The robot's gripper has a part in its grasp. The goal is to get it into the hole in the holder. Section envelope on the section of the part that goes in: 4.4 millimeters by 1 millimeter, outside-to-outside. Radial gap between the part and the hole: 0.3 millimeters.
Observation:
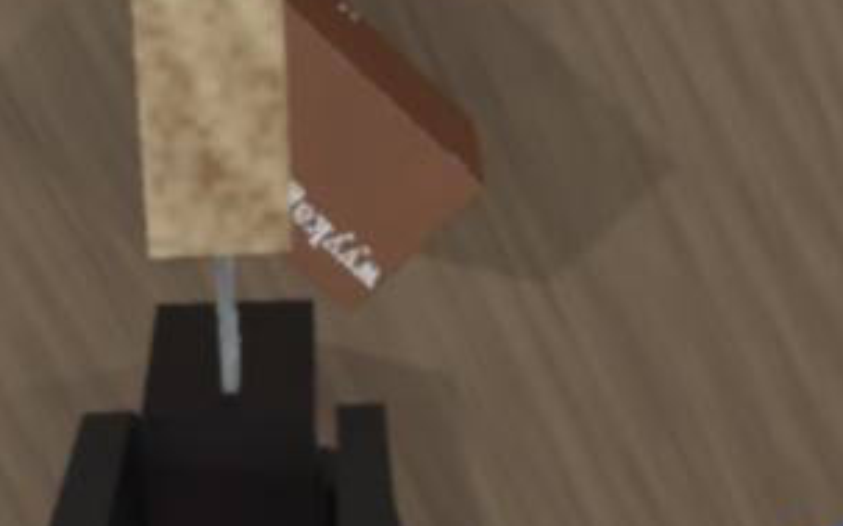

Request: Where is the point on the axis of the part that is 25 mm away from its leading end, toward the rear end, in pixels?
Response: (213, 65)

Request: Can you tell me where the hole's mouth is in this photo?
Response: (231, 354)

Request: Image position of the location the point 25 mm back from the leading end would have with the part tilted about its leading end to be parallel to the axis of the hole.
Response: (213, 65)

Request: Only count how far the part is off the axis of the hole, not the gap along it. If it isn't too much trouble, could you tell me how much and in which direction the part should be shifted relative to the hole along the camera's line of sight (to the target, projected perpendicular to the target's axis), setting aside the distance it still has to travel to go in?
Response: 5.0 mm away from the camera

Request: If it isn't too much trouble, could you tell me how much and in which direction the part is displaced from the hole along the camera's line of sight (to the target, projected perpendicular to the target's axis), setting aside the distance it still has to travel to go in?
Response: 5.0 mm toward the camera

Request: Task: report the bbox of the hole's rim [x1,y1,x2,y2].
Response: [219, 337, 242, 372]

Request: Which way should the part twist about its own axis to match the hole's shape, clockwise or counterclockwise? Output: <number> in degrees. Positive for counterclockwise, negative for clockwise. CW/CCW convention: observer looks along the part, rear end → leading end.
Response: -1

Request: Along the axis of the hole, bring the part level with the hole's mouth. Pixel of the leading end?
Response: (231, 390)

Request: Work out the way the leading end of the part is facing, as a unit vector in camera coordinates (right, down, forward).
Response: [0.03, 0.95, 0.32]

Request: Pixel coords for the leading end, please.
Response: (231, 376)
